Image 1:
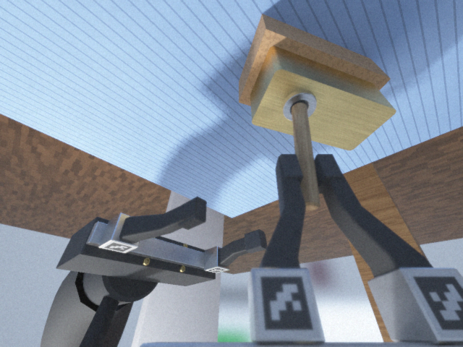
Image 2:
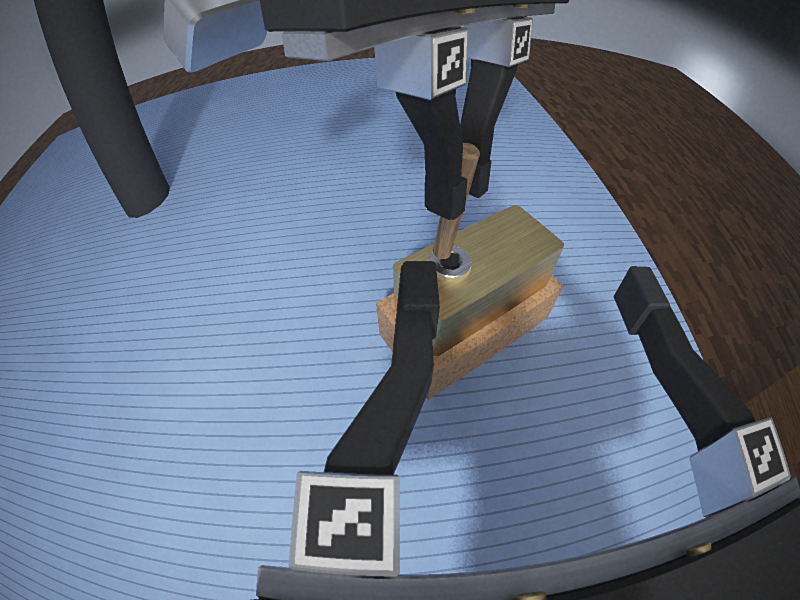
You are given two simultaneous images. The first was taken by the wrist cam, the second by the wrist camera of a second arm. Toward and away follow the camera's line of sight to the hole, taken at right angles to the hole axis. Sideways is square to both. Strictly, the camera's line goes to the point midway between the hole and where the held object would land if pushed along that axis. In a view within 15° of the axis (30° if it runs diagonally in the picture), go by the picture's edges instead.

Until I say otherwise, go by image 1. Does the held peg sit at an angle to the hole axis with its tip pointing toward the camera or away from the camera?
Toward

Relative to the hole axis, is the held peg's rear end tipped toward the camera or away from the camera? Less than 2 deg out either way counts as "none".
Away

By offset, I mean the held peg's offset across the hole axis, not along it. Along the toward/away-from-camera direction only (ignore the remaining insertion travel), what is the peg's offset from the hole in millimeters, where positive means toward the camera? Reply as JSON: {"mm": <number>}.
{"mm": 4.7}

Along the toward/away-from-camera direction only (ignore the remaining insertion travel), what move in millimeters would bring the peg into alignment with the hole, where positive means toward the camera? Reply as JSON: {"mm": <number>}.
{"mm": -4.7}

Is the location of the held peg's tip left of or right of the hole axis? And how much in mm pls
Left, 0.3 mm

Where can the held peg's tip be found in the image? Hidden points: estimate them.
(298, 107)

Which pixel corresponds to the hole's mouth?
(299, 108)

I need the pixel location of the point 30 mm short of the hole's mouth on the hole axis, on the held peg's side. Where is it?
(310, 140)

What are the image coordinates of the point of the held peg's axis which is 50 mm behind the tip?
(306, 180)

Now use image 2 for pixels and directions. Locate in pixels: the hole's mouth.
(450, 260)

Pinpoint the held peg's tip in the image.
(441, 252)

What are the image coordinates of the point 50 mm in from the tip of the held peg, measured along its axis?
(461, 176)

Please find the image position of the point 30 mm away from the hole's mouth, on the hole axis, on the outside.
(456, 213)

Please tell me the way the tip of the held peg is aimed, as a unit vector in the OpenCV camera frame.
[-0.06, 0.46, 0.89]

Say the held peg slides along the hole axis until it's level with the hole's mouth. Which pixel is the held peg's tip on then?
(440, 259)

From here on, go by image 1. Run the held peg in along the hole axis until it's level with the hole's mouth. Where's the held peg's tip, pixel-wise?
(297, 103)
